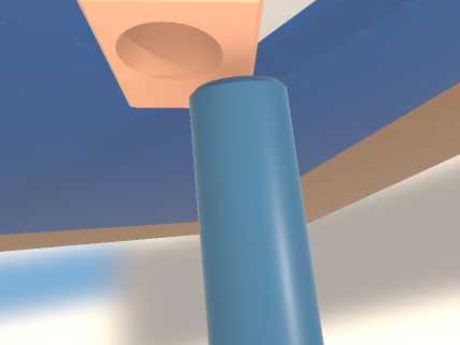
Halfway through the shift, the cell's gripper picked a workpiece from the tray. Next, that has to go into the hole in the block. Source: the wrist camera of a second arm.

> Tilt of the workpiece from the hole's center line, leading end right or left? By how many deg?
Left, 7°
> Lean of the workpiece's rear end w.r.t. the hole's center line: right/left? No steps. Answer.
Right
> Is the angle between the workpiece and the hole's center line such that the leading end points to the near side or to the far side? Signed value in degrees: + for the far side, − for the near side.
-13
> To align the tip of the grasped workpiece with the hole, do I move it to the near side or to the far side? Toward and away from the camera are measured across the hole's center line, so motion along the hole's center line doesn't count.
Near side
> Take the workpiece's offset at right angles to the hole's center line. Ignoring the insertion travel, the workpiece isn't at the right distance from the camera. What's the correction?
Bring it closer to the camera.
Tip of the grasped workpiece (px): [237, 87]
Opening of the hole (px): [170, 54]
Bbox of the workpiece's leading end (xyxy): [195, 75, 278, 97]
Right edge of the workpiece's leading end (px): [277, 84]
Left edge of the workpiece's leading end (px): [195, 91]
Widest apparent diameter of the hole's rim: 108 px
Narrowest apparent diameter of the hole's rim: 57 px
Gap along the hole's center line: 5.0 mm
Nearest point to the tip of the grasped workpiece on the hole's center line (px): [168, 74]
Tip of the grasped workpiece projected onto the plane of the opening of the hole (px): [236, 68]
